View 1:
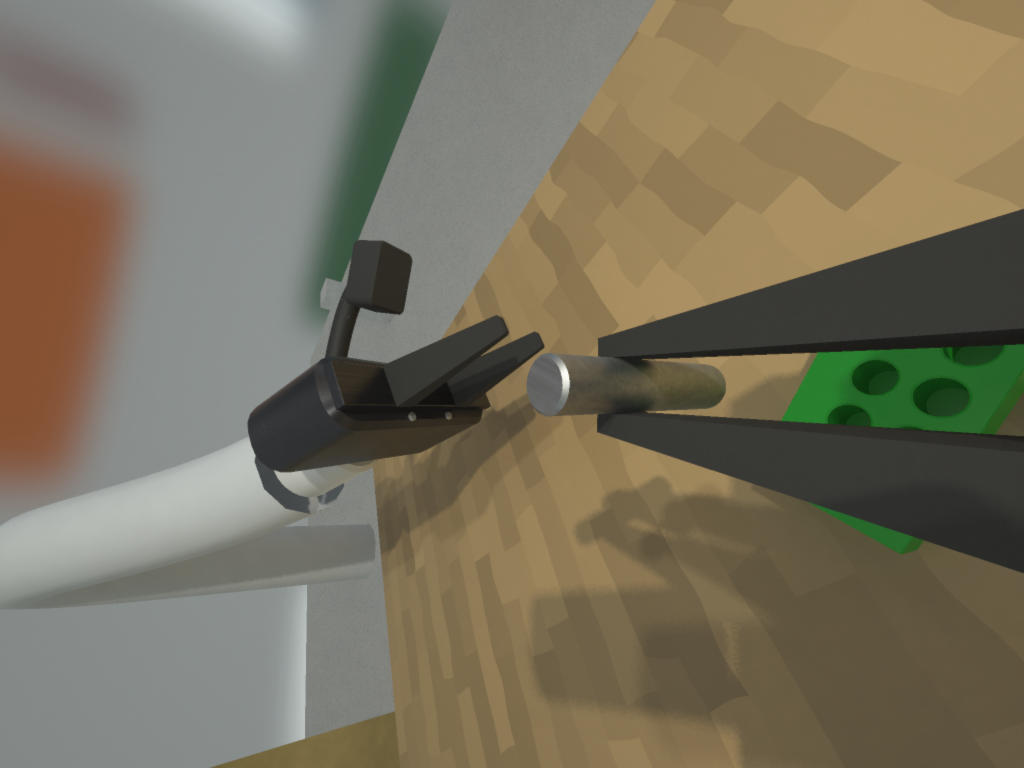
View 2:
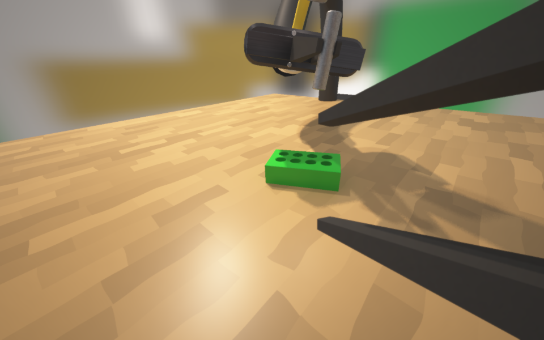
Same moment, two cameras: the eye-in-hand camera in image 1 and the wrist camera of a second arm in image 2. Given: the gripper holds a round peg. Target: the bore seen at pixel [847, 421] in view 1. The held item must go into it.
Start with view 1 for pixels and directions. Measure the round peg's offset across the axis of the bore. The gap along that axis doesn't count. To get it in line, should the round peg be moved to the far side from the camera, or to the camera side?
To the camera side, 9.8 mm.
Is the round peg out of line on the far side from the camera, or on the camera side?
On the far side from the camera, 9.8 mm.
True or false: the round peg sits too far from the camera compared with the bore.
True
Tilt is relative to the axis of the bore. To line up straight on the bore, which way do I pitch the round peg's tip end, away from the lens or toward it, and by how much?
Toward the lens, 3°
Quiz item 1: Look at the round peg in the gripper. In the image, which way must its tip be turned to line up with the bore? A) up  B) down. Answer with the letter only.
B
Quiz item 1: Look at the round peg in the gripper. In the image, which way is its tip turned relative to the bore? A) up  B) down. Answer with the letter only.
A
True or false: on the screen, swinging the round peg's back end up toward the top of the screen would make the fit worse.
False
